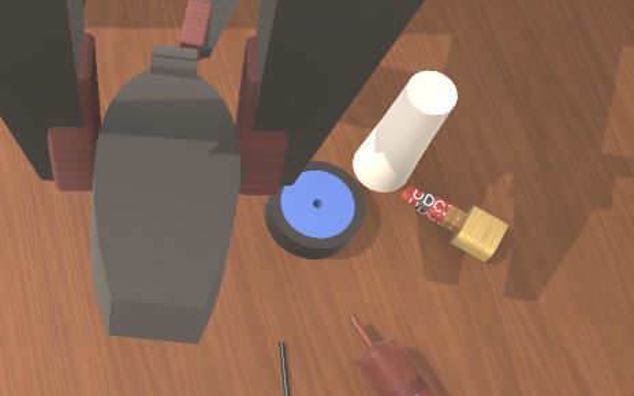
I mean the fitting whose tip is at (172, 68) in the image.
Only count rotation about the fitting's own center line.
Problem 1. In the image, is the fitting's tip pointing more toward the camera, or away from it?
Away
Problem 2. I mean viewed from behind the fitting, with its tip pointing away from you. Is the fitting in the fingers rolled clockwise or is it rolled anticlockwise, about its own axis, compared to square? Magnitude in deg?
5° clockwise
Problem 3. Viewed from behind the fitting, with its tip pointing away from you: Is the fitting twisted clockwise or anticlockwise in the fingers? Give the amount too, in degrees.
5° clockwise
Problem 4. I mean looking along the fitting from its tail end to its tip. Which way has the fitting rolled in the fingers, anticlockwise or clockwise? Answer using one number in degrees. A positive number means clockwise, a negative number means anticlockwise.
+5
